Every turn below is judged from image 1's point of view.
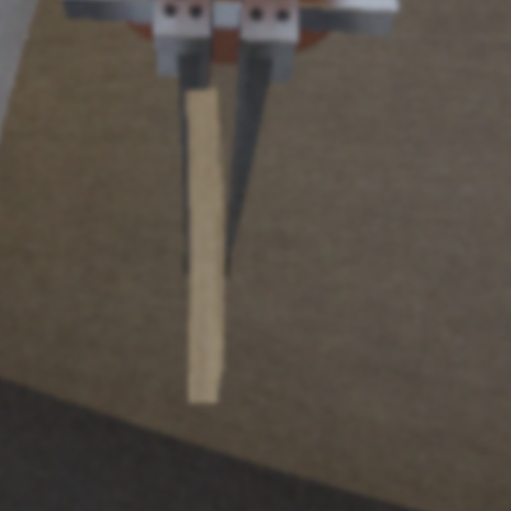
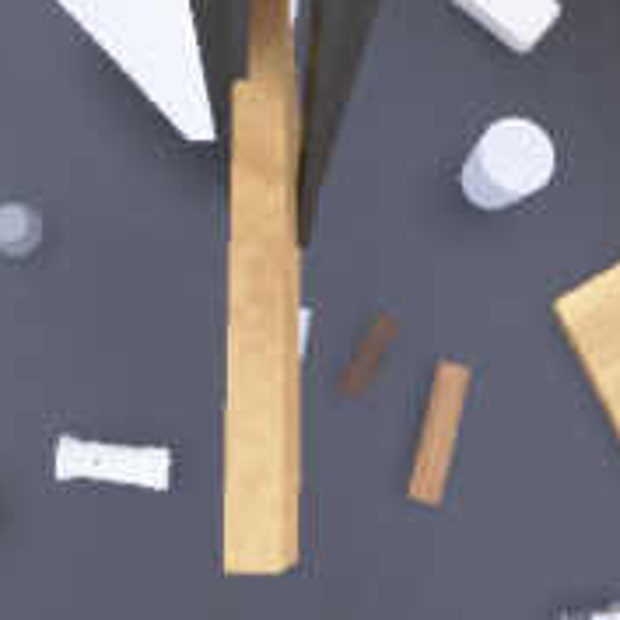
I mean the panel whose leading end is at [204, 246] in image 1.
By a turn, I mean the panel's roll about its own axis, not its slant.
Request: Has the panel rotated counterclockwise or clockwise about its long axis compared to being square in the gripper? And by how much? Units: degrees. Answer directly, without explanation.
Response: 6° counterclockwise
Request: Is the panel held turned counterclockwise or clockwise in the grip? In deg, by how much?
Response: 6° counterclockwise
